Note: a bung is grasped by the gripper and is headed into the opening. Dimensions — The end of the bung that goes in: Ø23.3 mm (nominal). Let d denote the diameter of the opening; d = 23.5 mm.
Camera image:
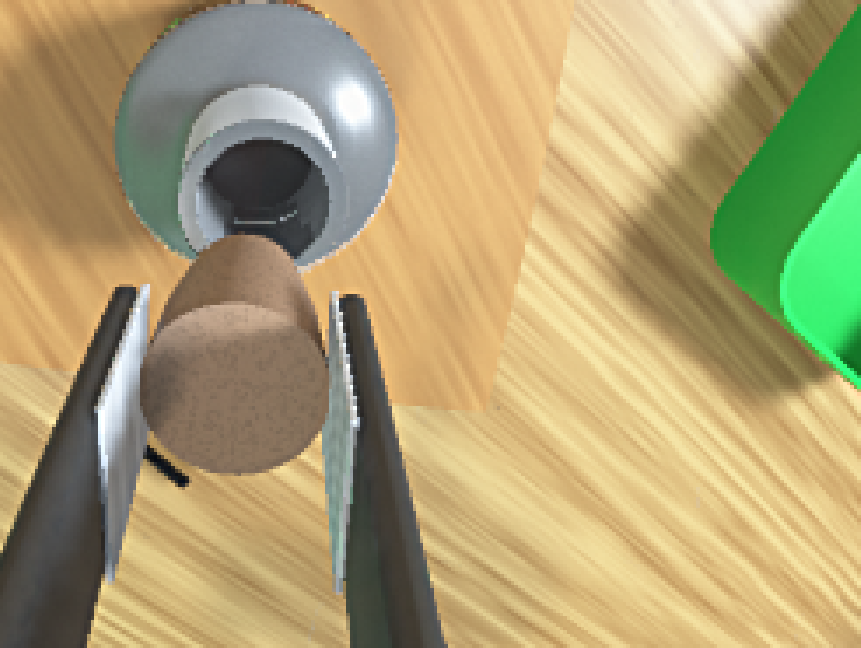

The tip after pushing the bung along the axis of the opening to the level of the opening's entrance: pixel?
[243, 259]
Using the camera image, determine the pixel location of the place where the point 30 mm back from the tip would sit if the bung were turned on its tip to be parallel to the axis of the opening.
[246, 367]
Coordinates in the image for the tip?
[244, 287]
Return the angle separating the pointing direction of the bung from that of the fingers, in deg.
0°
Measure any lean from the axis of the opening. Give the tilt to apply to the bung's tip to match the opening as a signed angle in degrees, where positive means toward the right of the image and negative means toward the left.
-2°
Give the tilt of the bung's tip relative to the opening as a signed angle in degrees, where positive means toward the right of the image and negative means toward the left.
+2°
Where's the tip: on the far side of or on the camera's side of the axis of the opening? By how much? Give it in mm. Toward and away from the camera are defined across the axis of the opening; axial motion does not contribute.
far side, 10.0 mm
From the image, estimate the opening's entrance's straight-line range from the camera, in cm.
16.3 cm
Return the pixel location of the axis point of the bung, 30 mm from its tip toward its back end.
[236, 367]
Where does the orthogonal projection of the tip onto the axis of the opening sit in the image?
[265, 227]
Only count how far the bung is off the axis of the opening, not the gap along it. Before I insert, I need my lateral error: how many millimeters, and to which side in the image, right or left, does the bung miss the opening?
4.1 mm, left
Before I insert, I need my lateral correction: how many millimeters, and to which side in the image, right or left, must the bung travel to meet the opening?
4.1 mm, right
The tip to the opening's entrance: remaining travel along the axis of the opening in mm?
14.1 mm
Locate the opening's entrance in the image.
[262, 204]
